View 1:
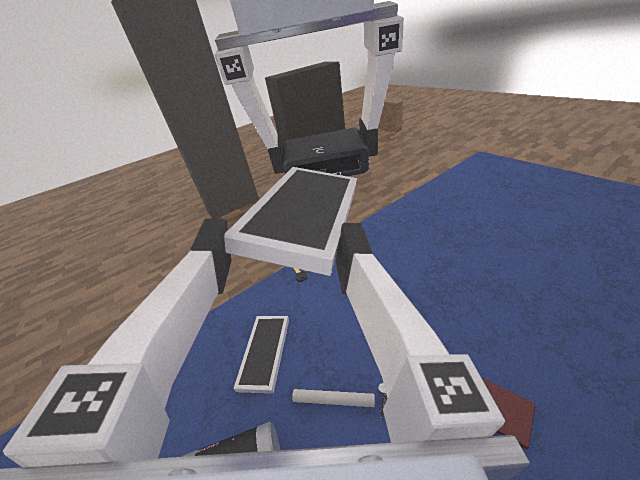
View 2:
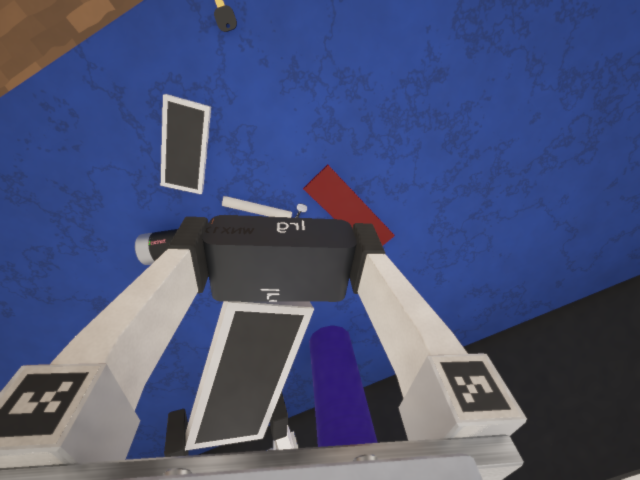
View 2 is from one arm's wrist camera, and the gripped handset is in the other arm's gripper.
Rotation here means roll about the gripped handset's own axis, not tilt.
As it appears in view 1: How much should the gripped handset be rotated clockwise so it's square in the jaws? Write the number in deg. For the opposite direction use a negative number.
-2
